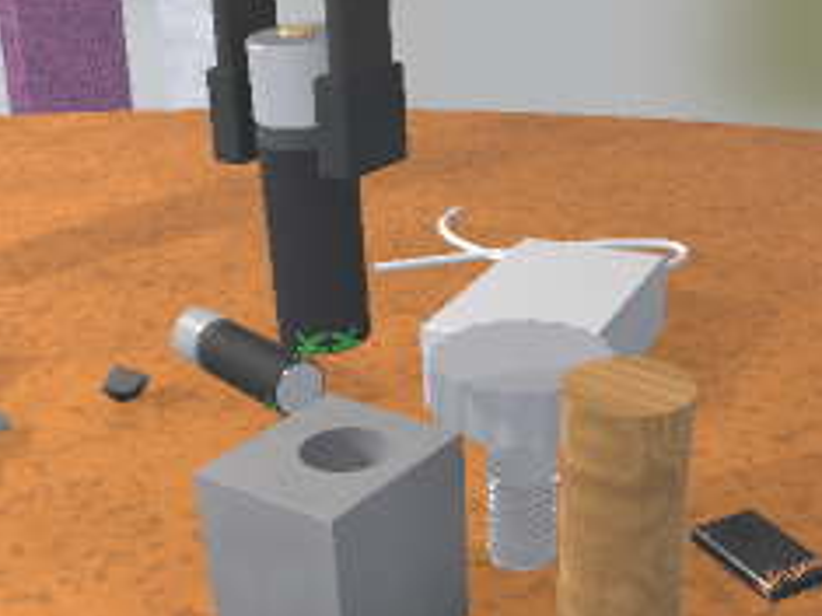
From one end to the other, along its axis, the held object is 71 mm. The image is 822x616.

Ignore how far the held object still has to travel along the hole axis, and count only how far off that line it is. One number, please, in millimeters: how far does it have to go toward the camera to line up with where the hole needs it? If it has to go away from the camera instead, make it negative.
+3.6 mm

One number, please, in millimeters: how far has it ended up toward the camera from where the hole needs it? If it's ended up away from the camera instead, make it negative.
-3.6 mm

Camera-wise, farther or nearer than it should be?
Farther

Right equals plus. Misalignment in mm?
-2.6 mm

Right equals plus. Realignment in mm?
2.6 mm

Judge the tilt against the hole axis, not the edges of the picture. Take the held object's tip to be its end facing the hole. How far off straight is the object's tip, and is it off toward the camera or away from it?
4°, away from the camera

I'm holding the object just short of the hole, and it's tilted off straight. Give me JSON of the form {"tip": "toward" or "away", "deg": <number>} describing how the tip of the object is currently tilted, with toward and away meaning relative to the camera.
{"tip": "away", "deg": 4}
